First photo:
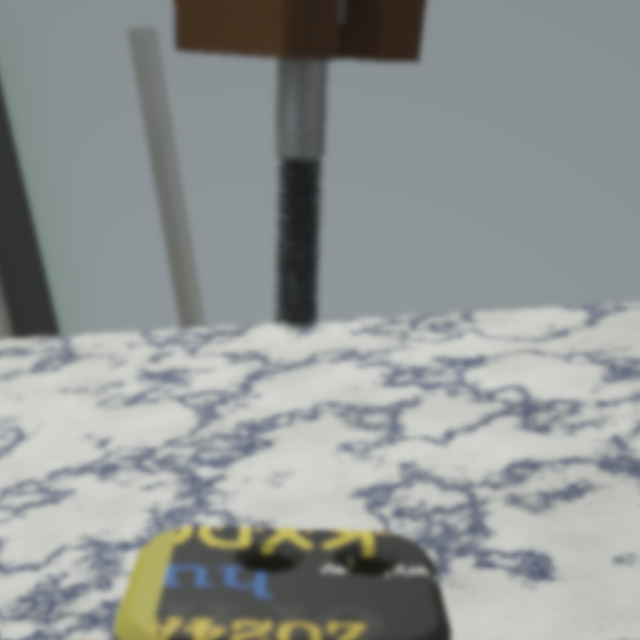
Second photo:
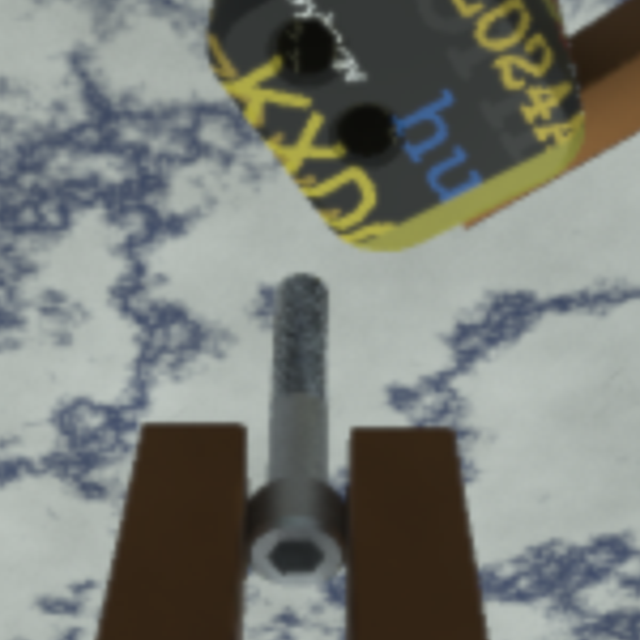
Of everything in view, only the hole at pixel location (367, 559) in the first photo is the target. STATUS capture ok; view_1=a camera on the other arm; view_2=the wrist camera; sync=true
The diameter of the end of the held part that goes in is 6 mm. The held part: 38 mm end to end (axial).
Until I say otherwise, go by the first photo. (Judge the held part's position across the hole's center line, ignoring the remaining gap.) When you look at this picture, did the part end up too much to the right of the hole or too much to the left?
left
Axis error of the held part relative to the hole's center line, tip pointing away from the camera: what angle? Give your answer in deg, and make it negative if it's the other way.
0.0
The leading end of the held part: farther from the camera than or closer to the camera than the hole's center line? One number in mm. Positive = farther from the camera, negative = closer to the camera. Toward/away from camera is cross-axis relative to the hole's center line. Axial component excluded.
6.5
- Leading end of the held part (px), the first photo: (295, 324)
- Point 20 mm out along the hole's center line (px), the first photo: (377, 415)
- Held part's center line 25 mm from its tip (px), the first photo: (301, 101)
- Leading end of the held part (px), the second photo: (302, 293)
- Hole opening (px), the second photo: (307, 51)
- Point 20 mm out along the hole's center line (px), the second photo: (305, 145)
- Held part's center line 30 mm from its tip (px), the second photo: (297, 490)
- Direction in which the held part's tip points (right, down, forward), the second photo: [0.00, -0.68, 0.74]
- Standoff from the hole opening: 29.4 mm
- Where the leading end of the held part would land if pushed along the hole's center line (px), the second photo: (306, 145)
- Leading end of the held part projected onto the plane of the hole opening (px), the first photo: (290, 536)
